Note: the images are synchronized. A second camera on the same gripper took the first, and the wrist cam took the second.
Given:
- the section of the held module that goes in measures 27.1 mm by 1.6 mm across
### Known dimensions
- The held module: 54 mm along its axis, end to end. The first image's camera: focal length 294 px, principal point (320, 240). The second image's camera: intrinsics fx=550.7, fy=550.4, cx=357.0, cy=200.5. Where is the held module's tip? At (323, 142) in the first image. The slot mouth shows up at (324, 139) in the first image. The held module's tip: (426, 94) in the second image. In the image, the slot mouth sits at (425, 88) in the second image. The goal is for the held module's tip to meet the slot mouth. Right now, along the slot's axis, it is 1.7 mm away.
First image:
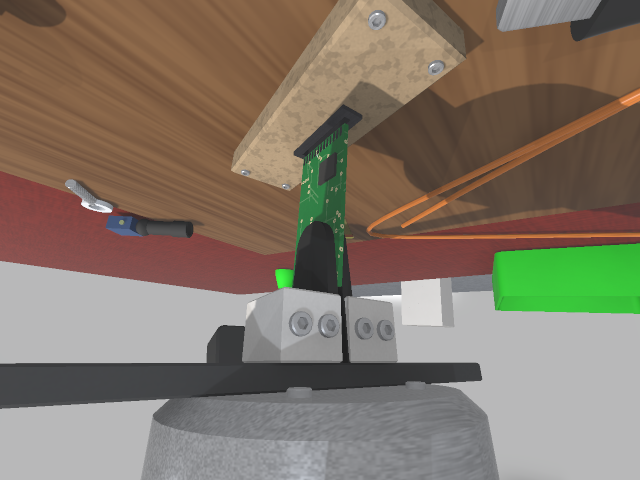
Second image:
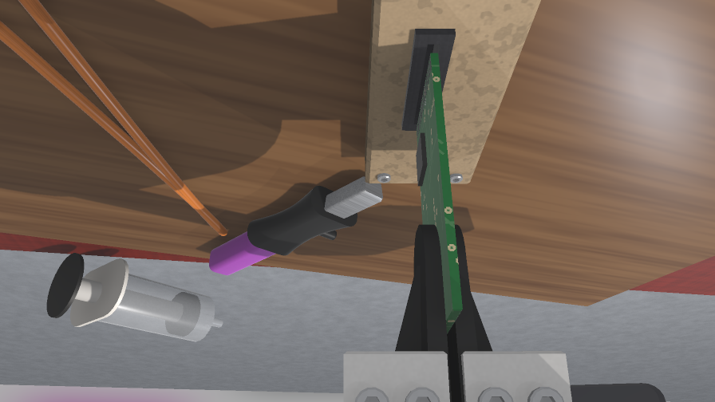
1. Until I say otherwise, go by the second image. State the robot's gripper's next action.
It's lined up and straight, so slide it straight in.
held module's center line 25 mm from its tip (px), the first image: (319, 204)
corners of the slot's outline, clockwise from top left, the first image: (302, 154), (344, 116), (350, 120), (307, 156)
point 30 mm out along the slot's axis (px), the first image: (319, 213)
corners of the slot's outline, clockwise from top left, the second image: (427, 44), (440, 44), (424, 124), (413, 124)
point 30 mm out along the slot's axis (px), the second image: (434, 204)
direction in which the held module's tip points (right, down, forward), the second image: [0.00, -0.88, 0.47]
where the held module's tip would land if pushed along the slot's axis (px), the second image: (425, 88)
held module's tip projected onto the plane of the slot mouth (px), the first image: (324, 139)
